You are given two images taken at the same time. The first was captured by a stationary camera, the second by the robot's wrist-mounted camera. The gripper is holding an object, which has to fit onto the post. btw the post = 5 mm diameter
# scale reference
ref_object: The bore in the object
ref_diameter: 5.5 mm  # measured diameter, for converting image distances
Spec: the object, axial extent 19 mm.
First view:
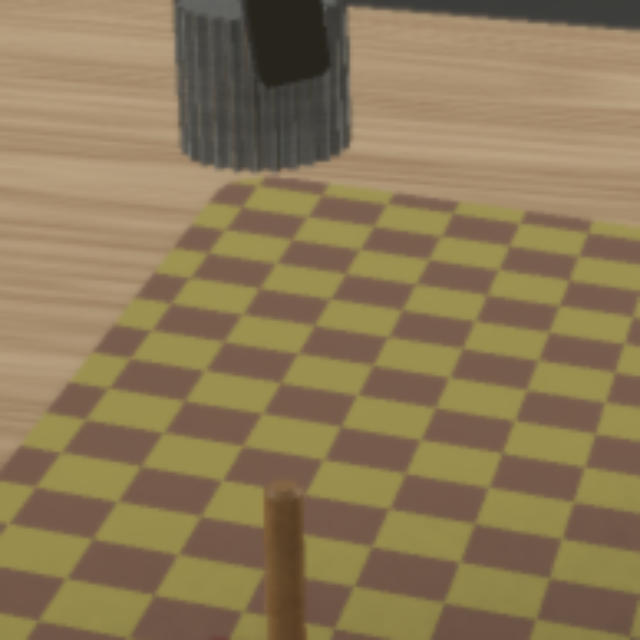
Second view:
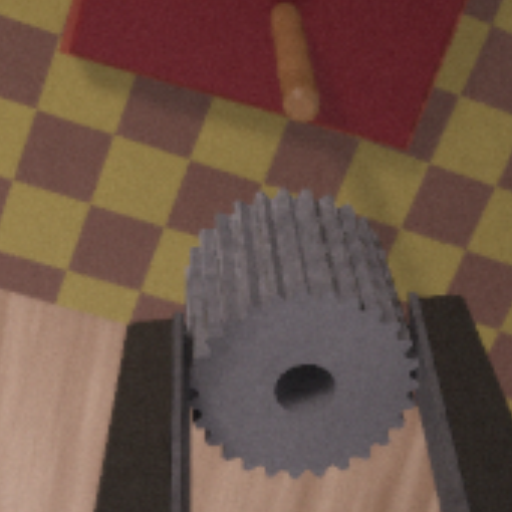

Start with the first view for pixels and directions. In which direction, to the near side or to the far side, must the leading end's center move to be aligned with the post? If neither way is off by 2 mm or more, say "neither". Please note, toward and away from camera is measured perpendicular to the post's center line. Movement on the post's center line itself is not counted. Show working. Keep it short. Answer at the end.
The first view: leading end at (265, 142), post at (283, 485)
The second view: leading end at (286, 277), post at (302, 107)
Let g be the gap along the axis, d the offset away from the first view's camera, and s the offset to the right in the first view
s ≈ -1.2 mm
In the first view it looks 41.7 mm out along the axis: 0.9 g + 0.43 d = 41.7
In the second view it looks -4.8 mm across the axis (right is positive): -0.95 d + 0.3 s = -4.8
Solving: g = 44.1 mm, d = 4.7 mm
Answer: Near side
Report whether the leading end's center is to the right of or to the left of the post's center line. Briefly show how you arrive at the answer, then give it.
Leading end at (265, 142), post at (283, 485)
Gap along the axis ≈ 44.0 mm
Pushed straight on, it lands at (273, 469)
Its miss has a component of 9.7 px left
Scale that way ≈ 7.9 px/mm
Offset = 9.7 / 7.9 = 1.2 mm
Answer: Left
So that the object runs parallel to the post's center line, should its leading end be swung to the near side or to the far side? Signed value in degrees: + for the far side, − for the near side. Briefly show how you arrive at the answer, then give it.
If it were straight, the object would be seen about 72° from end-on
It's seen about 70° from end-on
Its rear end leans 72 - 70 = 2° to the near side, so its leading end points to the far side
Answer: -2
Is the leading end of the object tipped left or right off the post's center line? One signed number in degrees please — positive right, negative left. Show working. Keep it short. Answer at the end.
Leading end at (265, 142)
10 mm back along its center line: (262, 65)
If it were straight, that would be at (263, 64)
The difference has a component of 1.3 px left
At about 8.31 px/mm, that's 1.3 / 8.31 = 0.2 mm
Its rear end leans asin(0.2 / 10) = 1° that way, so its leading end points right
Answer: 1
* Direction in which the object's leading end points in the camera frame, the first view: [0.07, 0.92, 0.39]
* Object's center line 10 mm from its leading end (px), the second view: (295, 332)
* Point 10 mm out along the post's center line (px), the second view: (307, 137)
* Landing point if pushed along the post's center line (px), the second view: (267, 112)
